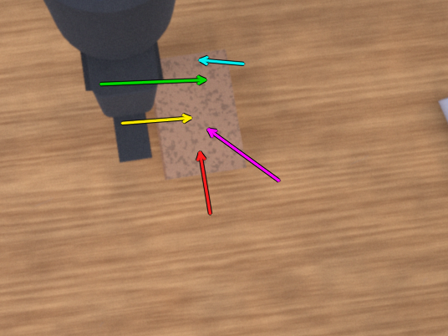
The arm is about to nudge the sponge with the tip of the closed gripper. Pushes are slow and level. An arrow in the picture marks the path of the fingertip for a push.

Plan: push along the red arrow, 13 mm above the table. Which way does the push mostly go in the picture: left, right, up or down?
up

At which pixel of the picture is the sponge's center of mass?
[194, 116]

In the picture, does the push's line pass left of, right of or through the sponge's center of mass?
Through it

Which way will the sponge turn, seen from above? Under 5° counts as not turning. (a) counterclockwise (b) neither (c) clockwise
b
